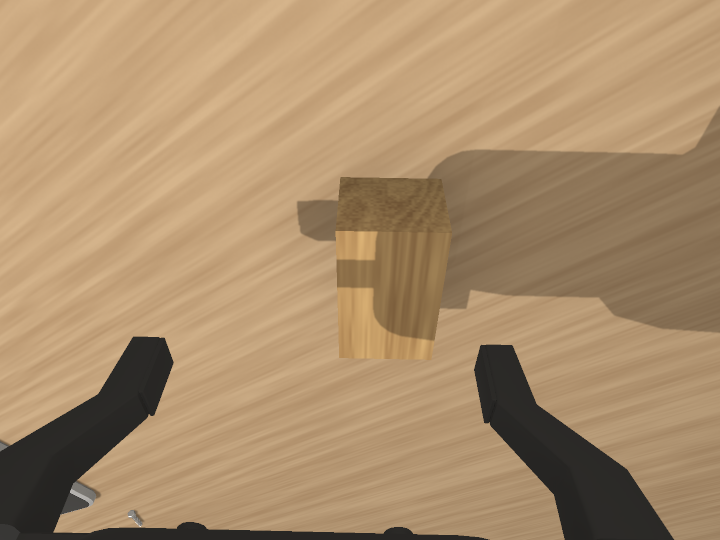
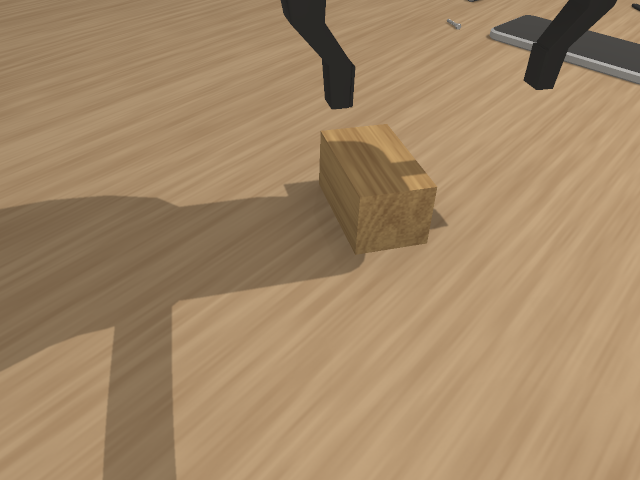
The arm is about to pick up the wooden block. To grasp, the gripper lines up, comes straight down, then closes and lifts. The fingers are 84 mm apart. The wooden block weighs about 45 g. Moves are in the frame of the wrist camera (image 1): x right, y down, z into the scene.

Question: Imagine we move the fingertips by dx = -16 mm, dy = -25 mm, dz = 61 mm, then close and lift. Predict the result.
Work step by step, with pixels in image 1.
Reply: Open fingertips: (187, 261) and (400, 266)
Their height above the table: 10 mm
Way in: a finger hits the wooden block at (404, 297).
Answer: A finger hits the wooden block on the way in.
